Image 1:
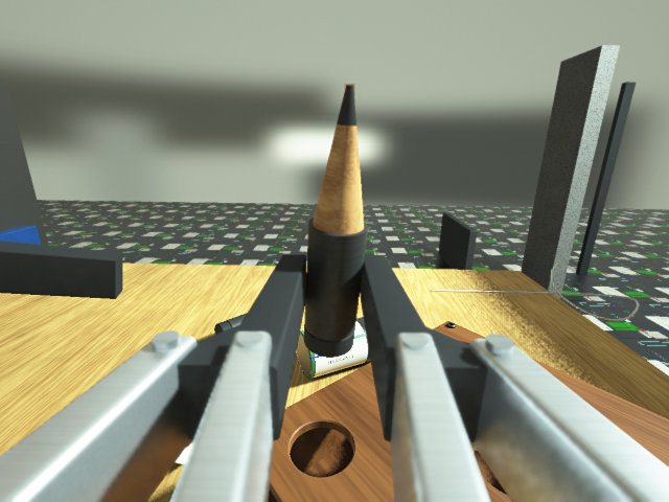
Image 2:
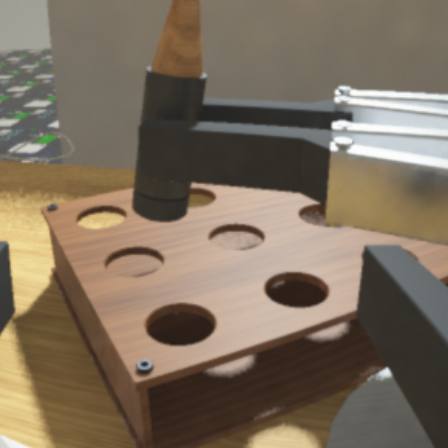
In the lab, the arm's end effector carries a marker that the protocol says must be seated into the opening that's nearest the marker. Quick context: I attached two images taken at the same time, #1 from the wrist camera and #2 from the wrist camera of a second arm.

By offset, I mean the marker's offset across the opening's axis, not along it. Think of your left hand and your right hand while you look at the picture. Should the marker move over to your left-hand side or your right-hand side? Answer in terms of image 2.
It should move over to the right-hand side.
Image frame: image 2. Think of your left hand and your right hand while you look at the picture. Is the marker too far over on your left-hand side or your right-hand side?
It's too far over on the left-hand side.
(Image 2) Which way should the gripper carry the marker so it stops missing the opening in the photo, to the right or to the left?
It should carry it to the right.
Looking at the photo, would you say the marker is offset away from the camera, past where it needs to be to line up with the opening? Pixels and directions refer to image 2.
Yes
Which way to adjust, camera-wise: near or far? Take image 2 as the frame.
Near.
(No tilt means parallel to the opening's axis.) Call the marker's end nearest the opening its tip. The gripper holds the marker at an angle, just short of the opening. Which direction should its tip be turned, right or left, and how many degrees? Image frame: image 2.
Right, 9 degrees
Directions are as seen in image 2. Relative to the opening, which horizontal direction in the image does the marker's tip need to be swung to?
Right
